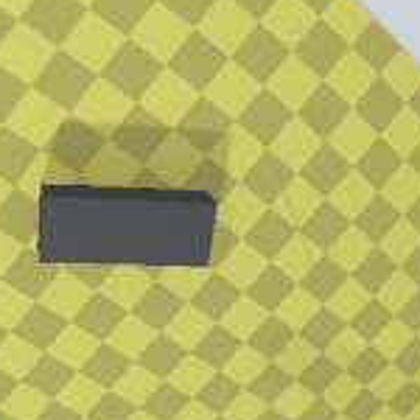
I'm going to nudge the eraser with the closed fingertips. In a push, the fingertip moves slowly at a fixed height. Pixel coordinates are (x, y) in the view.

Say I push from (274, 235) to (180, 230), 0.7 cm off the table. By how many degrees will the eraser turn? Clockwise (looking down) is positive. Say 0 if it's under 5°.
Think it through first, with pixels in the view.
In the view, it goes mostly left.
The center of mass is at (125, 225).
The push's line passes through the center of mass.
Pushing left, through the center of mass, slides it with almost no turn.
Answer: 0
